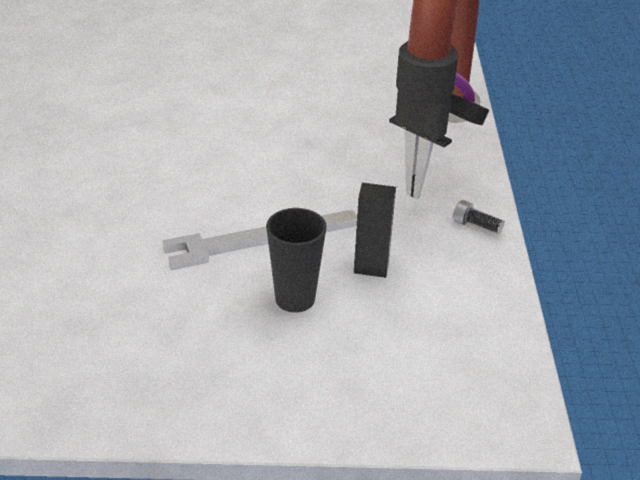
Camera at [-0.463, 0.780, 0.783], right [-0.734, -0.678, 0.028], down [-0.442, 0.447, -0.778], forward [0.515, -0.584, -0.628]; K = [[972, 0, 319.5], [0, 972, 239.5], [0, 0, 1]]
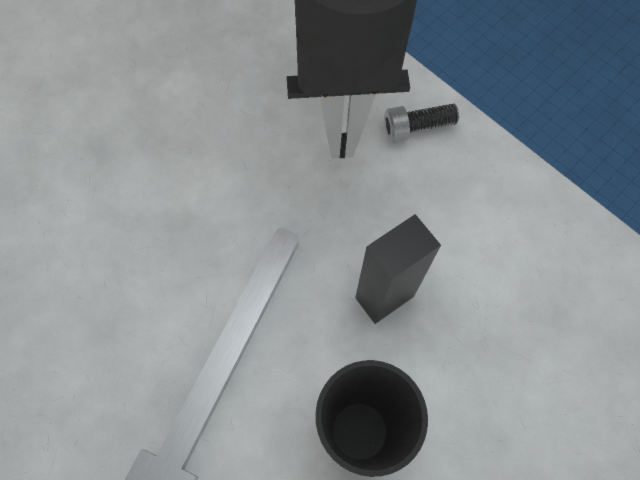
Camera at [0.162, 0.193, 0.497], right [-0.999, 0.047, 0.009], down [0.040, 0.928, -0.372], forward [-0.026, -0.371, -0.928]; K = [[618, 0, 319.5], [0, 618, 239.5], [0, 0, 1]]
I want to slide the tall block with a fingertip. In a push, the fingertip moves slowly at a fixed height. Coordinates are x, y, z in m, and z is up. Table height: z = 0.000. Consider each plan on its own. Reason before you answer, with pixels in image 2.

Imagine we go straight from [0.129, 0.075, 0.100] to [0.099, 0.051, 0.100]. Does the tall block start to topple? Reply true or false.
Center of mass: [393, 274]
Path: [355, 294] to [396, 259]
The push is 0.100 m up, and the edge of the base is 0.021 m past the center of mass.
Tipping takes table friction over about 0.2, and most tables have more.
Answer: true

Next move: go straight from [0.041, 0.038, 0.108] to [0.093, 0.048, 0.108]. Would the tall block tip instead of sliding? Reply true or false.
Center of mass: [393, 274]
Path: [481, 234] to [407, 250]
The push is 0.108 m up, and the edge of the base is 0.024 m past the center of mass.
Tipping takes table friction over about 0.2, and most tables have more.
Answer: true
